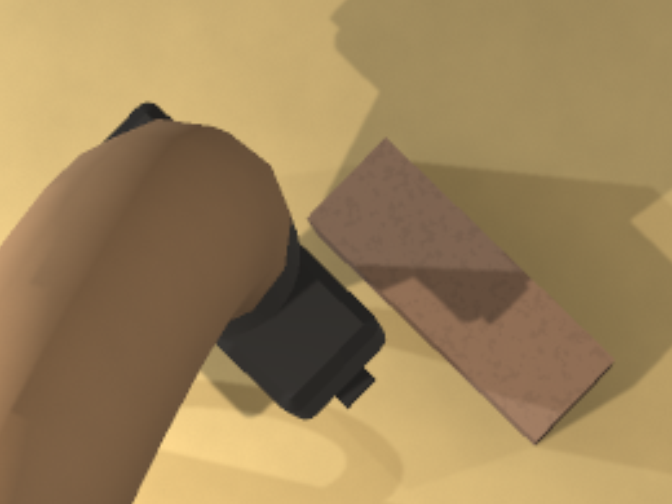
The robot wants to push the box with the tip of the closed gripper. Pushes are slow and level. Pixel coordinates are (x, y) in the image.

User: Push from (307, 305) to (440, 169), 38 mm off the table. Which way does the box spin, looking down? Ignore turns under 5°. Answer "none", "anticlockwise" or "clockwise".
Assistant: clockwise
